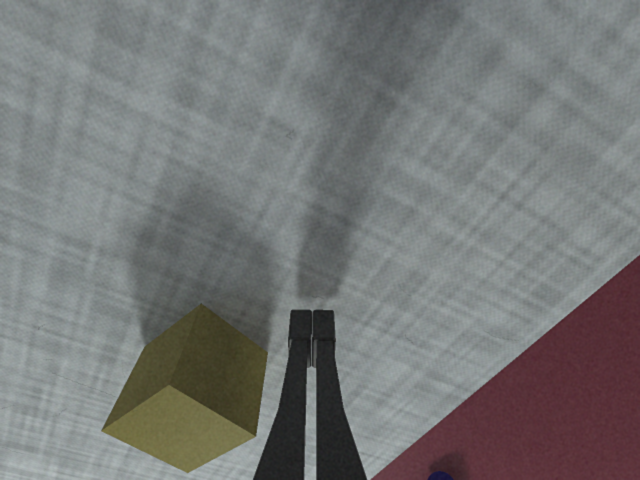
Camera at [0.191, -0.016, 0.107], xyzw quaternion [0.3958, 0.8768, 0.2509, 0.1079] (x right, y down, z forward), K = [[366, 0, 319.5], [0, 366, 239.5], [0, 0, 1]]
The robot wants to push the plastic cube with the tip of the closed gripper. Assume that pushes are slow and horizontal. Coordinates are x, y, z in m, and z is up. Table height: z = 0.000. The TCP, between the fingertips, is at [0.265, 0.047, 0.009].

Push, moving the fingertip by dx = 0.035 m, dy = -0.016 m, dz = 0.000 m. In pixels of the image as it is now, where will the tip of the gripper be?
[224, 353]

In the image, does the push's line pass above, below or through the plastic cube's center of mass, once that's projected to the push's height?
Through it

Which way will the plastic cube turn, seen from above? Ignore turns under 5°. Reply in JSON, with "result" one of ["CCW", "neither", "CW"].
{"result": "neither"}

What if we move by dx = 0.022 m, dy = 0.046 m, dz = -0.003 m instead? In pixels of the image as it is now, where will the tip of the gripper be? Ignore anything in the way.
[357, 397]

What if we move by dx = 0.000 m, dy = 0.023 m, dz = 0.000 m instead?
[356, 351]
